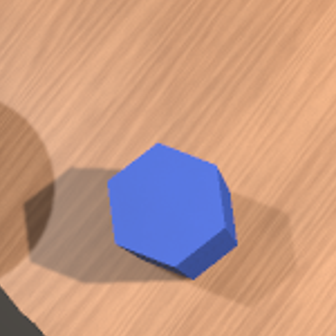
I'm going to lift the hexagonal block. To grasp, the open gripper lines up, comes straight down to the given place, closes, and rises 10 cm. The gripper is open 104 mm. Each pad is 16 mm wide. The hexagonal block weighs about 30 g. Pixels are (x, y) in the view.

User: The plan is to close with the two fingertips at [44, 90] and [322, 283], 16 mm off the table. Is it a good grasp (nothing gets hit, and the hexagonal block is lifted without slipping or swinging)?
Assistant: Yes
